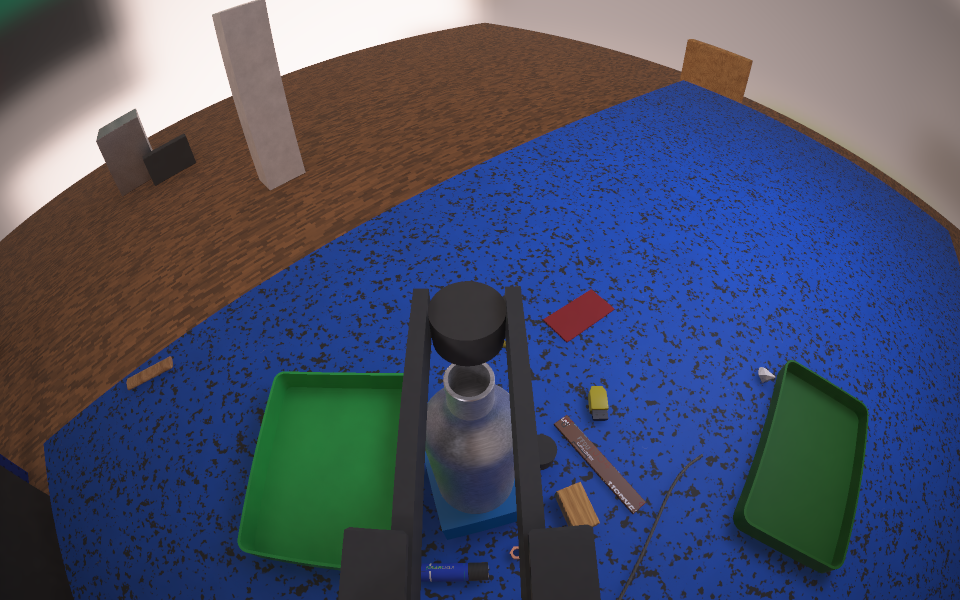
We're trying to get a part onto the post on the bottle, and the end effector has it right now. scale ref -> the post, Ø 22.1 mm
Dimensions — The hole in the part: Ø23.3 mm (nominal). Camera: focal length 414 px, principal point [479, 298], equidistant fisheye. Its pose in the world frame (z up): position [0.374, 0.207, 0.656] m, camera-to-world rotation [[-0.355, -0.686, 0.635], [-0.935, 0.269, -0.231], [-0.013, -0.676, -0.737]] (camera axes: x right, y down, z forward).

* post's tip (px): [469, 378]
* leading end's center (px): [468, 336]
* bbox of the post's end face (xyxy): [444, 358, 493, 400]
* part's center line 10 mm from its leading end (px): [467, 318]
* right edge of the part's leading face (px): [504, 334]
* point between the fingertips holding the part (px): [467, 299]
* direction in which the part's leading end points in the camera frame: [0.01, 0.68, 0.74]
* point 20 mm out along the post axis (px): [467, 351]
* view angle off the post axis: 32°
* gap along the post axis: 30.1 mm
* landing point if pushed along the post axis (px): [470, 379]
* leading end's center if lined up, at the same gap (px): [466, 335]

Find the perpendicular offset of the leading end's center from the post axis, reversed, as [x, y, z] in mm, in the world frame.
[0.7, 0.6, 0.0]

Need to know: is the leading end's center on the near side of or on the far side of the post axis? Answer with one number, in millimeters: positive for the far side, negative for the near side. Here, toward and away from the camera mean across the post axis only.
-0.5

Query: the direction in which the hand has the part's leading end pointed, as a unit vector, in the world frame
[0.00, 0.00, -1.00]

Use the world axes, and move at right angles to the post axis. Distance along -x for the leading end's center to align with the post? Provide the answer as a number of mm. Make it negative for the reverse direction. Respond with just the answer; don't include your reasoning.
-0.7

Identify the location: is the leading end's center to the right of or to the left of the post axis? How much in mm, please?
right, 0.7 mm

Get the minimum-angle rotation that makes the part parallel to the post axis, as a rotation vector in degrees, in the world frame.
[0, 0, 0]
